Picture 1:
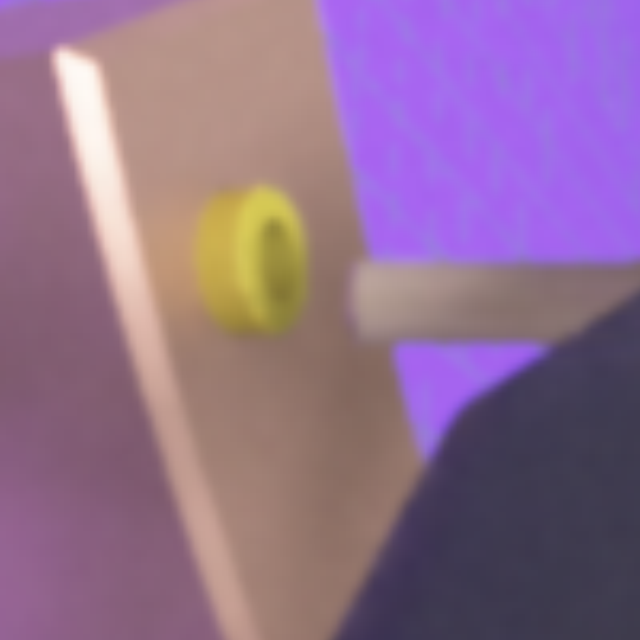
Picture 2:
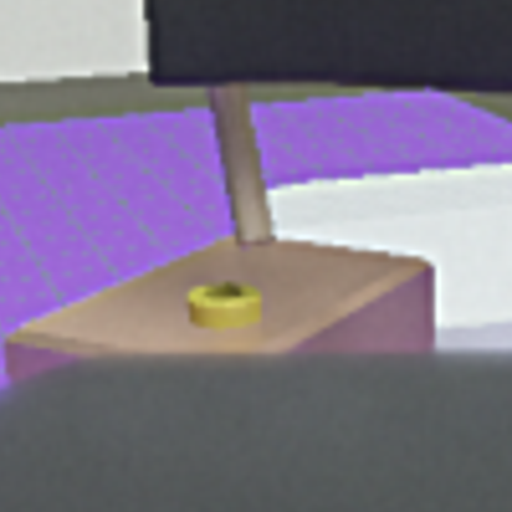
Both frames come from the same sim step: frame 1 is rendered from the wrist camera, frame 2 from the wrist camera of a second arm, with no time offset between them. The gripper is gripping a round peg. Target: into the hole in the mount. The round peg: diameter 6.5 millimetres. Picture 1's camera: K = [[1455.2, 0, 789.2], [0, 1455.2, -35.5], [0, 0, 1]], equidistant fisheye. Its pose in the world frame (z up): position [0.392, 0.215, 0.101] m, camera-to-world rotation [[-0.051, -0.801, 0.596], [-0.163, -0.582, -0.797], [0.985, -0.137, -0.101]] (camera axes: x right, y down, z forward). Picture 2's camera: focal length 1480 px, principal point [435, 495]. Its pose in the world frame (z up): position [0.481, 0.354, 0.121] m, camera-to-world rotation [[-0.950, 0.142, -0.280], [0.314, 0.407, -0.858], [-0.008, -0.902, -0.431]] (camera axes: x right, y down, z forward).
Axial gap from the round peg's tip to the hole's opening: 8.3 mm
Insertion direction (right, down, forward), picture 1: [-0.99, 0.14, 0.10]
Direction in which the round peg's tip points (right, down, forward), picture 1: [-0.98, -0.01, -0.20]
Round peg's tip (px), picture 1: [349, 301]
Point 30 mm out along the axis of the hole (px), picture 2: [210, 108]
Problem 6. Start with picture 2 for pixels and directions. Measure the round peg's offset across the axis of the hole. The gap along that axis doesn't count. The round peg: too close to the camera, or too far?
Too close
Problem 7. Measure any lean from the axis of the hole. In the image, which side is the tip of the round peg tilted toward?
Right
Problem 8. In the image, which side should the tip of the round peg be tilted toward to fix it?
Left
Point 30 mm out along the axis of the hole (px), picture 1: [635, 226]
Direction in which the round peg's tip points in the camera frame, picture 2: [0.17, 0.97, 0.14]
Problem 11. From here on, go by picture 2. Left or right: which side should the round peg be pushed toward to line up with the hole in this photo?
left
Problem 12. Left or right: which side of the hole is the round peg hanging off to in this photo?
right
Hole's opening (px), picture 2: [223, 292]
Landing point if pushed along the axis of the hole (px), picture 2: [259, 294]
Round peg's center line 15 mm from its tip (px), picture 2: [239, 152]
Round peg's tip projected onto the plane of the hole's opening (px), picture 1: [253, 308]
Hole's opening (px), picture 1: [277, 260]
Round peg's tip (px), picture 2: [256, 245]
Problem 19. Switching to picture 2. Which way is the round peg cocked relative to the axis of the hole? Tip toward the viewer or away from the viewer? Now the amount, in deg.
Toward, 18°
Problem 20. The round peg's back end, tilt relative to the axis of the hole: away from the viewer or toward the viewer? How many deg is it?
Away, 18°
